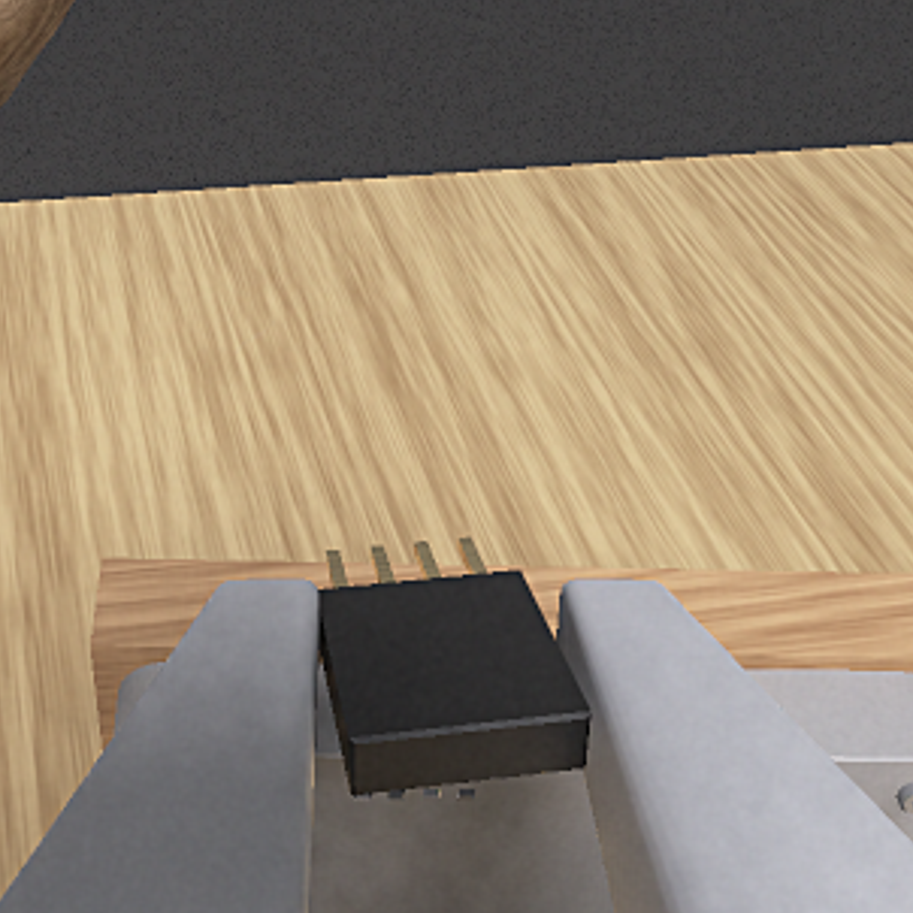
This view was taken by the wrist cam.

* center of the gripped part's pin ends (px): (399, 549)
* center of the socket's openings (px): (414, 794)
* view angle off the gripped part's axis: 31.3°
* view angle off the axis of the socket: 56.2°
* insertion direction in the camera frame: [-0.04, -0.71, 0.70]
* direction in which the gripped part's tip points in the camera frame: [-0.14, -0.49, 0.86]
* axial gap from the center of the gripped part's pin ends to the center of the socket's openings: 0.29 cm
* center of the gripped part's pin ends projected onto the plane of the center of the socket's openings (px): (396, 523)

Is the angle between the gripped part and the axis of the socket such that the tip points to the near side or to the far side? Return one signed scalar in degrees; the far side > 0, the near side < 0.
14.9

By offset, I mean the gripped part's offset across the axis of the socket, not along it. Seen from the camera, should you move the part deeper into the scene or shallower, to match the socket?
Deeper

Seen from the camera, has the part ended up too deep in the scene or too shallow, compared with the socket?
Too shallow

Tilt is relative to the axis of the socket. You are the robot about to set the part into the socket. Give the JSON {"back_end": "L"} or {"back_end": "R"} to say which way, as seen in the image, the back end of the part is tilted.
{"back_end": "R"}

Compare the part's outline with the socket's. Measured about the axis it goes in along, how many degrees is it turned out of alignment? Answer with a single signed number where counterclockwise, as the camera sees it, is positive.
+4.1 degrees

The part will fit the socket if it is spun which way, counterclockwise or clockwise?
clockwise
